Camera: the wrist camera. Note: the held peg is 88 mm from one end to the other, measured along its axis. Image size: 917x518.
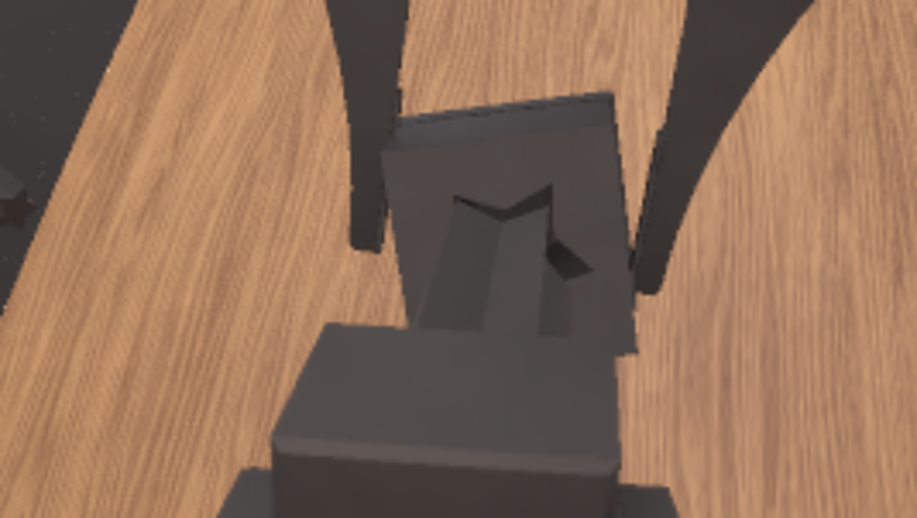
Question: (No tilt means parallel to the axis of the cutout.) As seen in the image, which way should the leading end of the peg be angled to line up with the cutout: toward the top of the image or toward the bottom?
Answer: bottom
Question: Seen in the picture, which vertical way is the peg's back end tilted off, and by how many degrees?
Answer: Down, 4.1°
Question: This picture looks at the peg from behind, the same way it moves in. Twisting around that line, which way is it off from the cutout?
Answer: Clockwise.
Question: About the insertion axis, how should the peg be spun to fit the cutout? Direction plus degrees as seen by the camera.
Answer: CCW 10.4°
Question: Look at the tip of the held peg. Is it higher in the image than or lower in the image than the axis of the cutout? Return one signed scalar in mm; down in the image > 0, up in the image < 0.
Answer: -5.6
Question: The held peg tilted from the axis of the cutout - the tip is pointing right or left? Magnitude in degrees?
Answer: 0.9° right
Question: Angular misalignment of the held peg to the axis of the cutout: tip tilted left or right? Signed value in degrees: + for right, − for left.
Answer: 0.9
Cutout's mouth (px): [511, 255]
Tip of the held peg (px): [500, 262]
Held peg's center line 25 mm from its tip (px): [488, 326]
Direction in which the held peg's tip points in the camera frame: [0.04, -0.38, 0.93]
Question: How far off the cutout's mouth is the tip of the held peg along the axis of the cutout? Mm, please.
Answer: Unclear from nearly end-on: probably 18 to 40 mm. A side view would settle it.
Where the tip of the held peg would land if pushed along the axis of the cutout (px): [507, 222]
